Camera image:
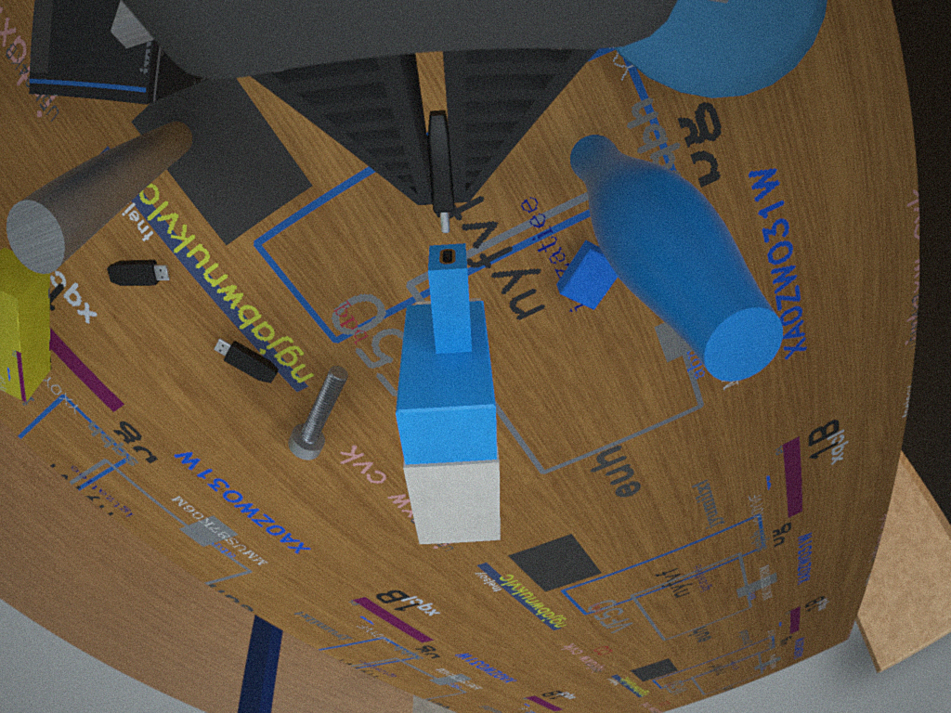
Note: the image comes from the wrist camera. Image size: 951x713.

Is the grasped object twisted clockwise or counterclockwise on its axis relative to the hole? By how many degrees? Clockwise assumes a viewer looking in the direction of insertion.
0 deg
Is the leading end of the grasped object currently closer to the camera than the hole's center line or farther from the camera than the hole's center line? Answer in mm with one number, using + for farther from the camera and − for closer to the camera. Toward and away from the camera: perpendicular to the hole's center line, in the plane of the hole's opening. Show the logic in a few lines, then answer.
Leading end at (445, 227), hole at (447, 256)
Gap along the axis ≈ 9.4 mm
Pushed straight in, it lands at (447, 256)
Its miss has a component of 0.0 px farther from the camera
Scale that way ≈ 1.45 px/mm
Offset = 0.0 / 1.45 = 0.0 mm
Final answer: 0.0
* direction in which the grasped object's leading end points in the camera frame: [0.04, 0.80, 0.60]
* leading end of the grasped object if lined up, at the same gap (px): (445, 227)
